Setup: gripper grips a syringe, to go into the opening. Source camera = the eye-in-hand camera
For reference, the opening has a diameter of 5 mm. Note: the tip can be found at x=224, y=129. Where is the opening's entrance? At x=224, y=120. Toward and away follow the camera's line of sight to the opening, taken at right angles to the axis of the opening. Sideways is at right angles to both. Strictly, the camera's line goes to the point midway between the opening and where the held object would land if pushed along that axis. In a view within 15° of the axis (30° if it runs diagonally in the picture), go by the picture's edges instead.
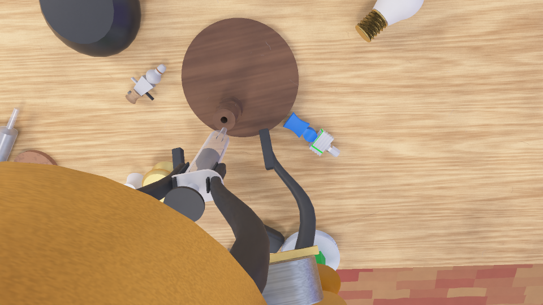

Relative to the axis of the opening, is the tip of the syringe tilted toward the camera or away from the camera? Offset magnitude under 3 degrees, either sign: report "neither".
neither

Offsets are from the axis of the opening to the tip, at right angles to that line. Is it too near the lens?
No

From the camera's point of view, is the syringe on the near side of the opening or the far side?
The far side.

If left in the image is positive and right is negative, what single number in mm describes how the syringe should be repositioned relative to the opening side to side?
+3.7 mm

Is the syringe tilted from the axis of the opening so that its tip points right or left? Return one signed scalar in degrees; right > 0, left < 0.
0

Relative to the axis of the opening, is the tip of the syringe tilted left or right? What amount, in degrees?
0 degrees
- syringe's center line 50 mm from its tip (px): x=211, y=154
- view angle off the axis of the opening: 17 degrees
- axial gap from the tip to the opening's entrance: 6.9 mm
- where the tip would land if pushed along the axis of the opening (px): x=225, y=127
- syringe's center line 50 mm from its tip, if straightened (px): x=211, y=154
